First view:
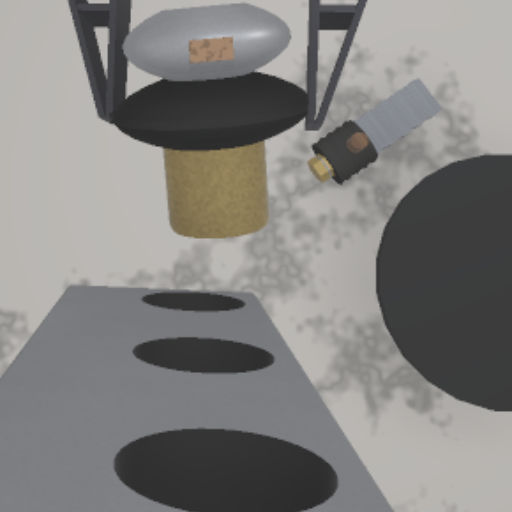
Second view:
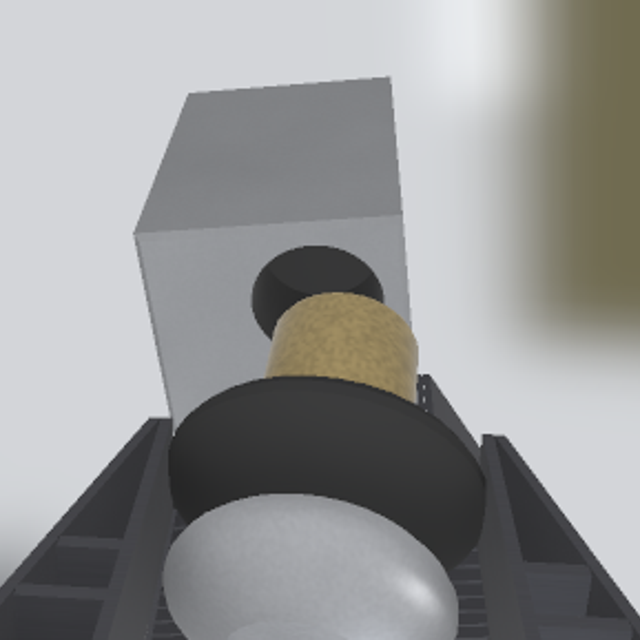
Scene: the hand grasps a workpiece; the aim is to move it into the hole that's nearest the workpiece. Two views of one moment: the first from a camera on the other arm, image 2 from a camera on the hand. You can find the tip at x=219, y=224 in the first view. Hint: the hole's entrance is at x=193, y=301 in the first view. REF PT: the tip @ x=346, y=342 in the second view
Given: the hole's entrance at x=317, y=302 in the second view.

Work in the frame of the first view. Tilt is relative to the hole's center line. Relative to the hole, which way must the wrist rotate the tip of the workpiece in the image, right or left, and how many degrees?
Left, 6.3 degrees

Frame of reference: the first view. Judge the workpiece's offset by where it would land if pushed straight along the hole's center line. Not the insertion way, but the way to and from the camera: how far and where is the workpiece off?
4 mm too far from the camera

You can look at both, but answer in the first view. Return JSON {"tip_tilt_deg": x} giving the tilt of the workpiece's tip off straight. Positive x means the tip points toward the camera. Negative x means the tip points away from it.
{"tip_tilt_deg": -11.2}

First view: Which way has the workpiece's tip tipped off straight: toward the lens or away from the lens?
Away from the lens, by 11.2°.
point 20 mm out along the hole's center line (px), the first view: x=196, y=212
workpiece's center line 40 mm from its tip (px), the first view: x=206, y=50
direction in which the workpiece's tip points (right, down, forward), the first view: [0.09, 0.98, 0.20]
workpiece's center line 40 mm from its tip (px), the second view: x=310, y=585
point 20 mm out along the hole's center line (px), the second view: x=313, y=376
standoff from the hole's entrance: 17 mm
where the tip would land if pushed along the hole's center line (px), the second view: x=346, y=280
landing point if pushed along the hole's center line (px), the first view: x=216, y=298

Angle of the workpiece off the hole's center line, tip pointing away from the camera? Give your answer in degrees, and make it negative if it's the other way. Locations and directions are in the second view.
-11.6
